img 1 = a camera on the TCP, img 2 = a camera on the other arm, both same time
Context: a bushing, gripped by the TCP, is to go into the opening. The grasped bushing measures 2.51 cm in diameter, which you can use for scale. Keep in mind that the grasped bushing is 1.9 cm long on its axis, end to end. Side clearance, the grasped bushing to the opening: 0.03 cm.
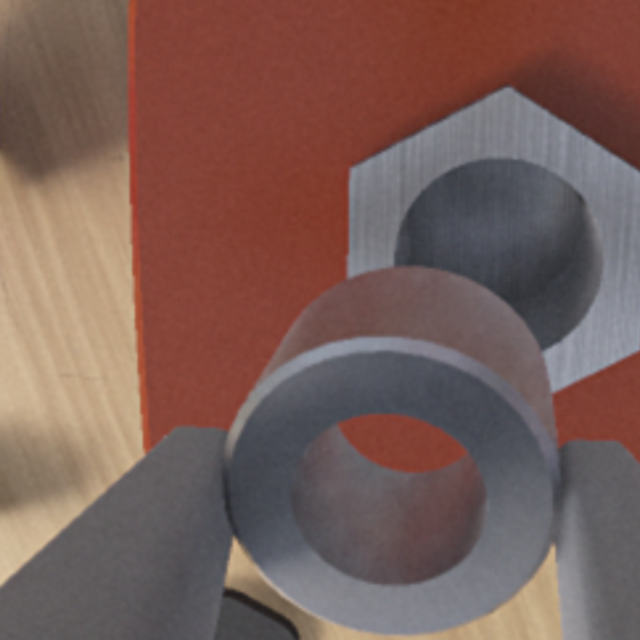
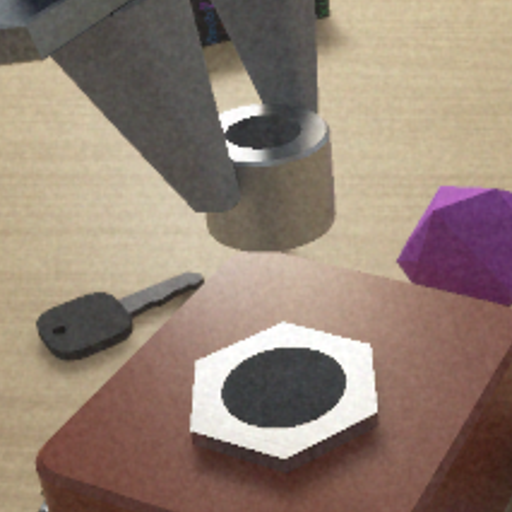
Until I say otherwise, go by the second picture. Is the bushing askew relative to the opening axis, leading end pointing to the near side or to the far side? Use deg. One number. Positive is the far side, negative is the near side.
-2
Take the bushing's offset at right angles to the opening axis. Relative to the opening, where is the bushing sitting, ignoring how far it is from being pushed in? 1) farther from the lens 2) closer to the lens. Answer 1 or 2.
1
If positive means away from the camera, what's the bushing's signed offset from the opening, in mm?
+9 mm
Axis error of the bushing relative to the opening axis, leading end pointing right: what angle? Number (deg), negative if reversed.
-1
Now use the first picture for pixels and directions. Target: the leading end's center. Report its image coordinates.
(410, 401)
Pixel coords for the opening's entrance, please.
(499, 262)
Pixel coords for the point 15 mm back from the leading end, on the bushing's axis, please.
(393, 479)
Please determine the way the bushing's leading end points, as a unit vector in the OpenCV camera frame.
[0.08, -0.22, 0.97]
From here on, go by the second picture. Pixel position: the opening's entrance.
(284, 385)
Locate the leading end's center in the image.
(271, 217)
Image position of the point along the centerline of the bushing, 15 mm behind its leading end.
(264, 149)
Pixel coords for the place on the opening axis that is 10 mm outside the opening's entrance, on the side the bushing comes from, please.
(279, 347)
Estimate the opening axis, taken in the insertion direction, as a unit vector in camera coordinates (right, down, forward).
[0.02, 0.83, 0.55]
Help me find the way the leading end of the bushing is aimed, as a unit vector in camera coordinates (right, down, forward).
[0.01, 0.85, 0.53]
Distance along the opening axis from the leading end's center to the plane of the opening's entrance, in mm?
35 mm
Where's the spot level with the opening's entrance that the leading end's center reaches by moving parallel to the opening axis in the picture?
(288, 355)
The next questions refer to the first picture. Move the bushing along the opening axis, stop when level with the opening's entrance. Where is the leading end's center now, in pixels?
(426, 289)
